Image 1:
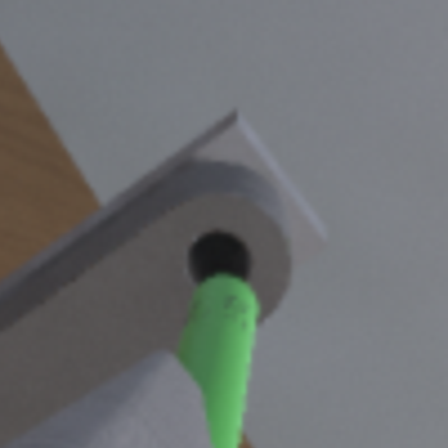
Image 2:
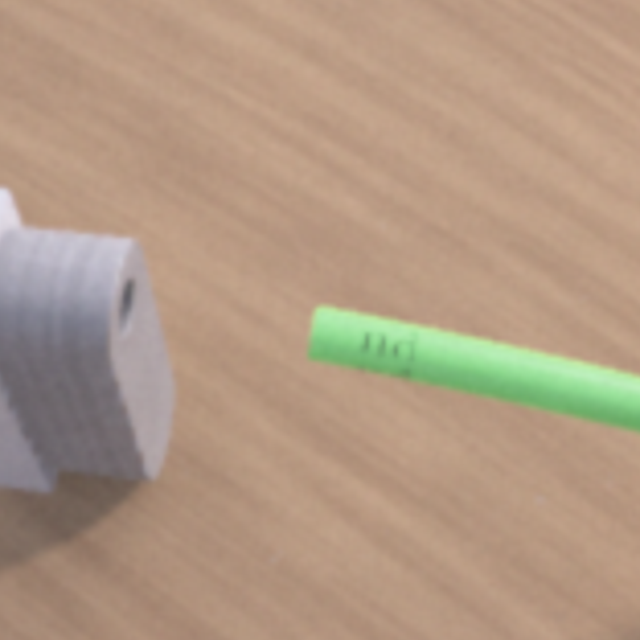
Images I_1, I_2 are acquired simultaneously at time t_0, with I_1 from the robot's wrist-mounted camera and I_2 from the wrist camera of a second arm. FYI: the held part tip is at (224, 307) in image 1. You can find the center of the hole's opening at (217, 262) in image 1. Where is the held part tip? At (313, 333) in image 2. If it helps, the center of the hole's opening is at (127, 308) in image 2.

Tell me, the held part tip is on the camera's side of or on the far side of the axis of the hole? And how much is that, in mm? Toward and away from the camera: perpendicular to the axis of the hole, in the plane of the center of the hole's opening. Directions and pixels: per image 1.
2.7 mm to the camera's side
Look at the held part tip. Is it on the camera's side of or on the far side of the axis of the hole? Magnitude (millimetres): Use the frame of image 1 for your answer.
2.7 mm to the camera's side
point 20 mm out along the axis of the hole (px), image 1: (214, 304)
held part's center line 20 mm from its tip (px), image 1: (213, 359)
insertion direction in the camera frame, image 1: [0.00, -0.20, 0.98]
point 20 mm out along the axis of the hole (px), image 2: (251, 324)
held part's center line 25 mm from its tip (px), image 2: (473, 367)
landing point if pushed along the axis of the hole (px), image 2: (123, 307)
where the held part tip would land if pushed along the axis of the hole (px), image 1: (226, 245)
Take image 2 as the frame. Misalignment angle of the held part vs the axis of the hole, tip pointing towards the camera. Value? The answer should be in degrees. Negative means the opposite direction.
1.0
